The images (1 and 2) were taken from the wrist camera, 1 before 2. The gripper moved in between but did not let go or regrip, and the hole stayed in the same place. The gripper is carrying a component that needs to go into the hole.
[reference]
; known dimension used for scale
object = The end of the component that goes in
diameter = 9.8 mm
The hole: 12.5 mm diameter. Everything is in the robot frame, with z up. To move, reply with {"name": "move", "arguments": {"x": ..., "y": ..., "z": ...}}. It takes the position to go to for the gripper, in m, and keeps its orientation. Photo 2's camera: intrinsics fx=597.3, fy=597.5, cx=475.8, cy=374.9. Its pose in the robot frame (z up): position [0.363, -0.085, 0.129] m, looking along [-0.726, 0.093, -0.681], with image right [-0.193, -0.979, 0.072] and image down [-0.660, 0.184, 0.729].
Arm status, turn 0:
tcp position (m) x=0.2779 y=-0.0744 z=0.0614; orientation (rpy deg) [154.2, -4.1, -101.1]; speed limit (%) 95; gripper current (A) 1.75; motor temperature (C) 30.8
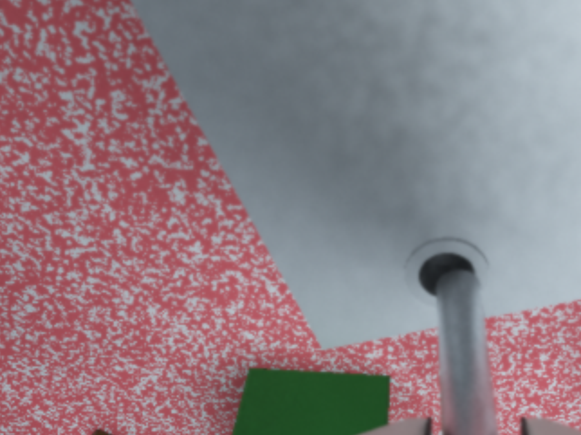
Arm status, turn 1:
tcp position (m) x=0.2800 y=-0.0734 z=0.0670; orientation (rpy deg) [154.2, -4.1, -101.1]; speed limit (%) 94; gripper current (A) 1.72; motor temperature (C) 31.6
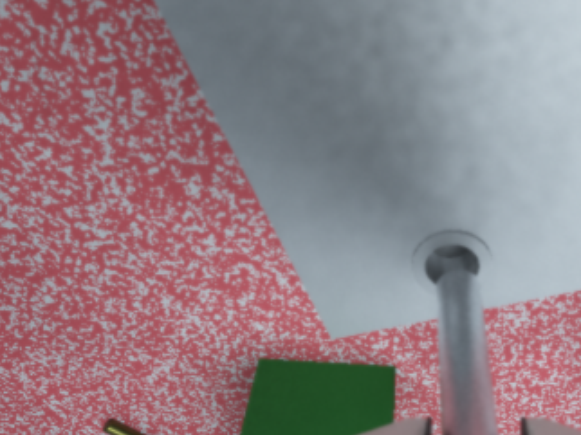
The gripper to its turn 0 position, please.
{"name": "move", "arguments": {"x": 0.2779, "y": -0.0744, "z": 0.0614}}
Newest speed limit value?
94%
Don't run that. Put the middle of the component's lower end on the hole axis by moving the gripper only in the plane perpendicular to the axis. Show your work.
Now at x=0.2800 y=-0.0734 z=0.0670
Move by x=0.0006 y=0.0009 z=0.0000
x: 0.2800 + 0.0006 = 0.2806
y: -0.0734 + 0.0009 = -0.0725
z: 0.0670 + 0.0000 = 0.0670
Final answer: {"name": "move", "arguments": {"x": 0.2806, "y": -0.0725, "z": 0.0670}}
